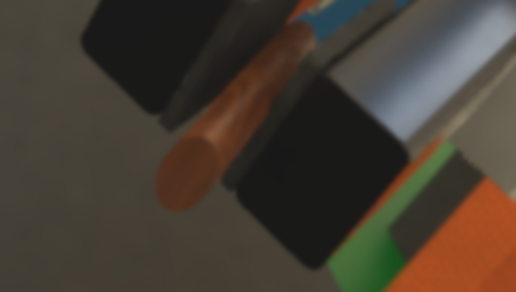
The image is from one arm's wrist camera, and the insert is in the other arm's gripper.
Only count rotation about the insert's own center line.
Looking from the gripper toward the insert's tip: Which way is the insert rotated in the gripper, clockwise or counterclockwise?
Clockwise
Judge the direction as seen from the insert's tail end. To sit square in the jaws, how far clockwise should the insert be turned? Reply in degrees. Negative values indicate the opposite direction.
-7
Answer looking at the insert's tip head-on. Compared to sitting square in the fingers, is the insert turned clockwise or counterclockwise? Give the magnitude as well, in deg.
Counterclockwise, 7°
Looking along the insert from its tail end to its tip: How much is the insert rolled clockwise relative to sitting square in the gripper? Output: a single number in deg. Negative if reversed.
7
